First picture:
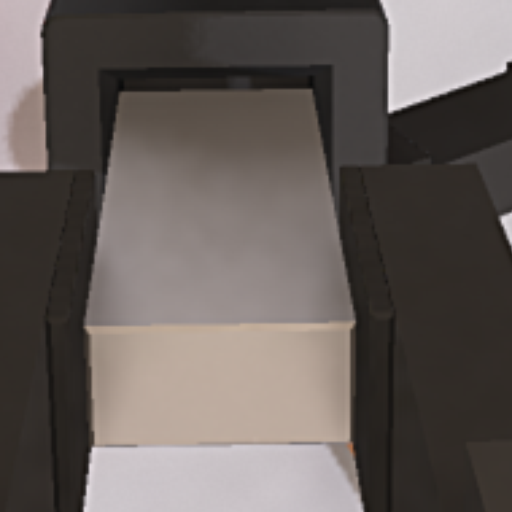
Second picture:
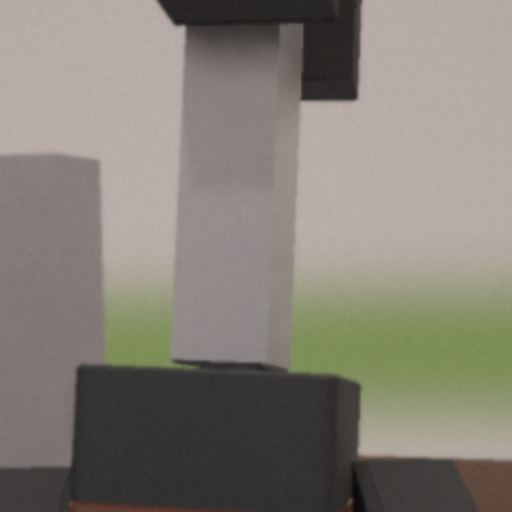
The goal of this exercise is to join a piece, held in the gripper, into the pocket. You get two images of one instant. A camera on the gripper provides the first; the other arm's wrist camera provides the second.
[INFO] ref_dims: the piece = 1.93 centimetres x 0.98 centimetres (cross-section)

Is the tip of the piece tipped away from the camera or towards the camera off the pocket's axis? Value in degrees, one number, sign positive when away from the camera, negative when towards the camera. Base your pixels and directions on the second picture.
0.0
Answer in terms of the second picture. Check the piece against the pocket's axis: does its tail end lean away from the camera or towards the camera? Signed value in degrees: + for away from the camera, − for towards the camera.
0.0
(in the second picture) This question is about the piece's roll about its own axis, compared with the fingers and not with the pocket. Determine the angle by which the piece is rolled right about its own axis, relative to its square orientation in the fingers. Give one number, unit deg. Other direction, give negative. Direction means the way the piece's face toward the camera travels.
0.0
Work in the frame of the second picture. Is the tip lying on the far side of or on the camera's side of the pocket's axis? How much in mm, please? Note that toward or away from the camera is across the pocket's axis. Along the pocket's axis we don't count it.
0.0 mm
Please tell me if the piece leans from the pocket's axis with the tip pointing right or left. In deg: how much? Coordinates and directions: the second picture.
0.0 degrees
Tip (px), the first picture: (216, 134)
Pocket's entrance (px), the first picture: (216, 132)
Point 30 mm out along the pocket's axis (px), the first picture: (218, 262)
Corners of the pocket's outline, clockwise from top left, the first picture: (116, 85), (315, 81), (315, 178), (119, 181)
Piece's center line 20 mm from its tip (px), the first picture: (217, 215)
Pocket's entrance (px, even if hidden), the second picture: (233, 373)
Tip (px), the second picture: (233, 368)
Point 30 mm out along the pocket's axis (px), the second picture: (245, 99)
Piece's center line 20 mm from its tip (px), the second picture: (241, 184)
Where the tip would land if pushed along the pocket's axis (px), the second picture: (233, 373)
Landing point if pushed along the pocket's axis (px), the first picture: (216, 132)
